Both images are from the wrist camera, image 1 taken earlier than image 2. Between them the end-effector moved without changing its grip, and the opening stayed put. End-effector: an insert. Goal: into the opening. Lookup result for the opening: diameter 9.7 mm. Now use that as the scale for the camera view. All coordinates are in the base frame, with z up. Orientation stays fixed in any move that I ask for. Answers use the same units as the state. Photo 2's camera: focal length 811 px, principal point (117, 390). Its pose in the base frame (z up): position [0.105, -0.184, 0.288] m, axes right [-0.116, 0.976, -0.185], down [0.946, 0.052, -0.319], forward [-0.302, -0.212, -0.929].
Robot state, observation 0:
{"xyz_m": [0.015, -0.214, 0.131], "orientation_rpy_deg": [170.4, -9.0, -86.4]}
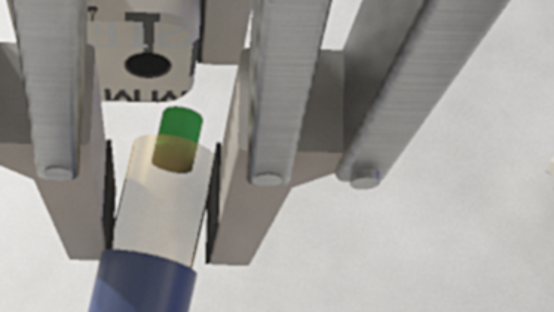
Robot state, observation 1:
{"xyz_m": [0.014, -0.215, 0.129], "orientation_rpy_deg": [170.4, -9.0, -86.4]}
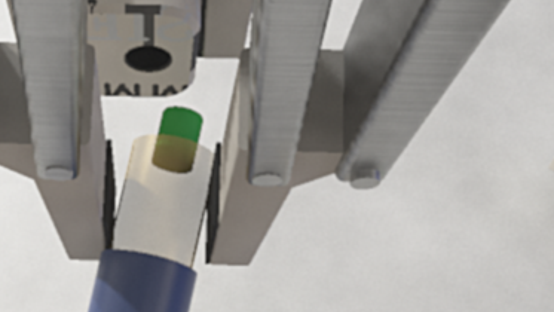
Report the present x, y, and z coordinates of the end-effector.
[0.014, -0.215, 0.129]
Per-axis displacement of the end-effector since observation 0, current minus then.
[-0.001, -0.001, -0.002]
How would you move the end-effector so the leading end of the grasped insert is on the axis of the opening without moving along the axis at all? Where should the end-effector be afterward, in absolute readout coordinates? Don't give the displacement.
[0.015, -0.223, 0.131]
